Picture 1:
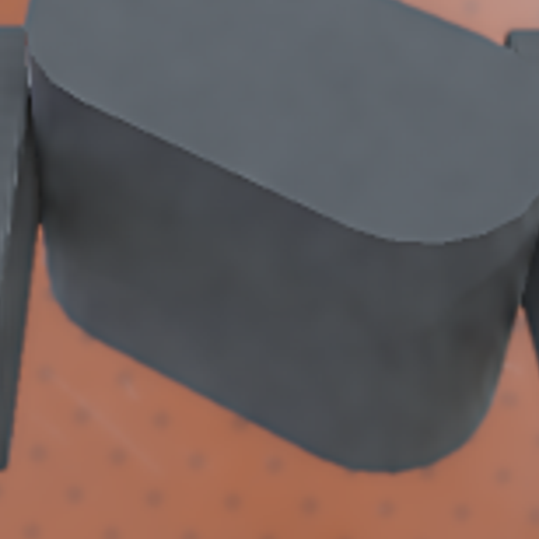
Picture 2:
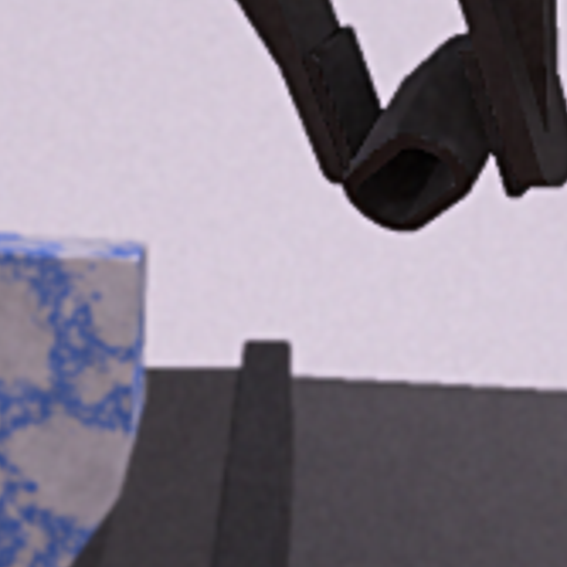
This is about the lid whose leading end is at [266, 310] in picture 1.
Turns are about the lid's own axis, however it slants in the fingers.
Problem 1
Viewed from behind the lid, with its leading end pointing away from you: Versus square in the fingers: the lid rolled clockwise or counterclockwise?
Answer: clockwise
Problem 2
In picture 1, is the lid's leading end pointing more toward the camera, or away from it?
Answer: away
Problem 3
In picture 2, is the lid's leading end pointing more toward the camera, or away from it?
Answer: toward
